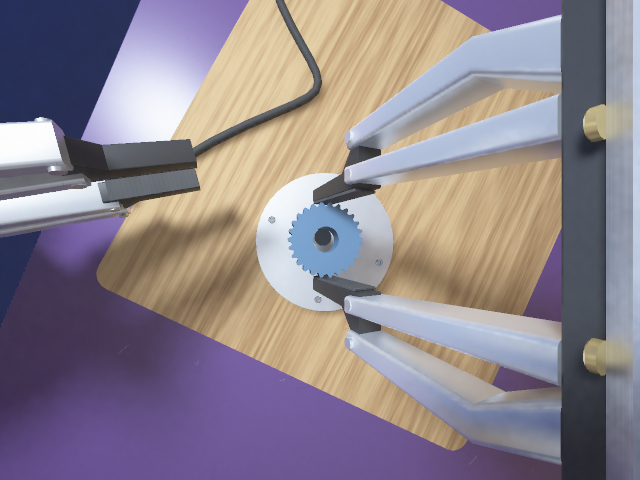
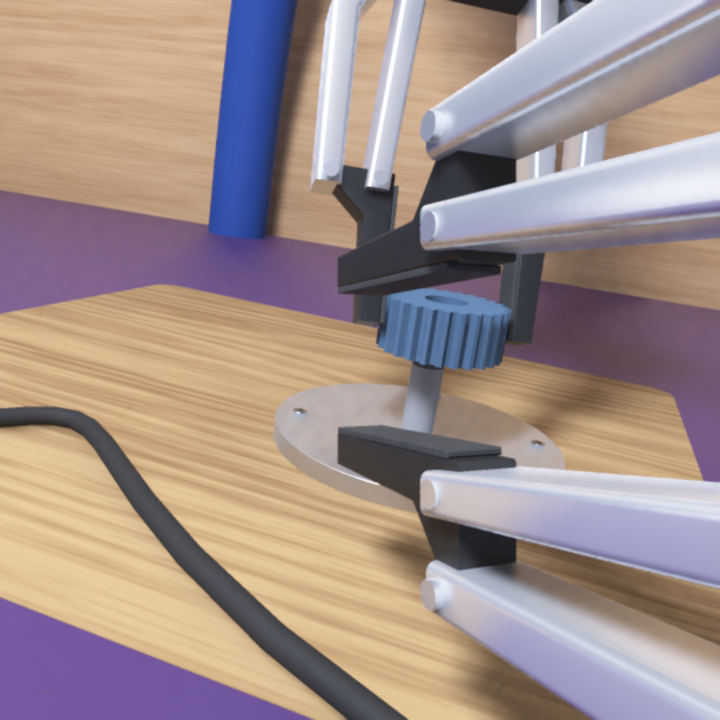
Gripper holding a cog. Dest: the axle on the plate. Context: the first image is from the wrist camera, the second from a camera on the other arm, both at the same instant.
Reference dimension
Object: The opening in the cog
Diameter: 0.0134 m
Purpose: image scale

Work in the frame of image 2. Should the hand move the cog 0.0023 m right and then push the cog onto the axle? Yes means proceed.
No. That move goes the wrong way. Shift the cog 0.0023 m left. Then slide it straight on.
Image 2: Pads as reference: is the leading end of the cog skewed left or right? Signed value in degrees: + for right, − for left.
2
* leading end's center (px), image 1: (322, 240)
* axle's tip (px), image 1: (322, 237)
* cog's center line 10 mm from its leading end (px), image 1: (324, 239)
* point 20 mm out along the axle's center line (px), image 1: (327, 235)
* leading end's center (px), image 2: (438, 351)
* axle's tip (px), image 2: (428, 364)
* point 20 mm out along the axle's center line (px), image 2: (439, 302)
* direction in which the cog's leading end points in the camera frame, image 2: [-0.13, 0.96, 0.26]
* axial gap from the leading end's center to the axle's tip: 0.0050 m
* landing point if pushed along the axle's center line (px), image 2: (435, 366)
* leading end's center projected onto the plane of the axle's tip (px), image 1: (321, 240)
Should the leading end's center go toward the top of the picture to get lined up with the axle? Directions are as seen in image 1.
yes
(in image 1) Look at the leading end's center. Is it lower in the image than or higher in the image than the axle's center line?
lower
